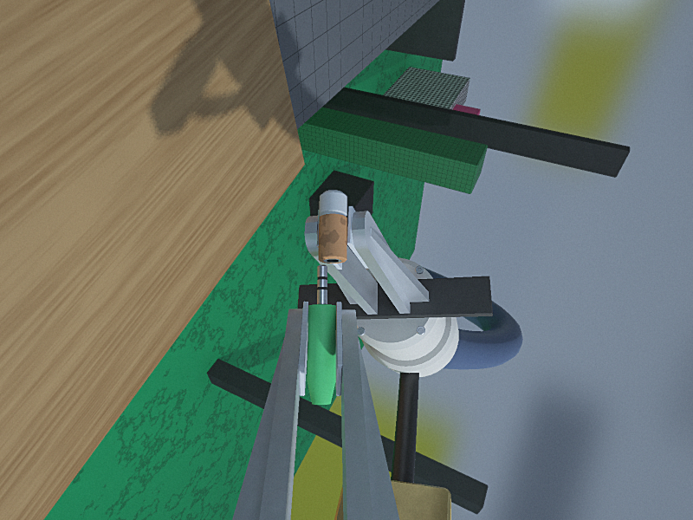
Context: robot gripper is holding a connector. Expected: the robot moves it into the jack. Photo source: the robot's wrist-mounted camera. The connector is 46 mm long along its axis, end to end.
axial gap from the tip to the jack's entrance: 0.6 mm
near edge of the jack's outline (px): [332, 259]

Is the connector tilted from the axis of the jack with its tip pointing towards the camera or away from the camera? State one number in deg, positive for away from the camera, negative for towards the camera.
-2
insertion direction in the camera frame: [0.00, -0.97, 0.23]

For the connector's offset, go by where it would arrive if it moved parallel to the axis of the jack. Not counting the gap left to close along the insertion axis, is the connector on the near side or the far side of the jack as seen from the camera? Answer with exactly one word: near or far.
far

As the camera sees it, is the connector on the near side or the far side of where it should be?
the far side
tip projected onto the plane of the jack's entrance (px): [322, 263]
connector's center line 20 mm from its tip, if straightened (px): [321, 323]
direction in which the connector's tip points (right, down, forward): [0.00, -0.98, 0.20]
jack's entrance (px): [332, 260]
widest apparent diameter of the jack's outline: 12 px
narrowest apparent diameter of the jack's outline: 3 px
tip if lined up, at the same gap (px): [332, 262]
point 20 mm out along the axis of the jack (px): [331, 320]
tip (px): [322, 265]
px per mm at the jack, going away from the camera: 0.7
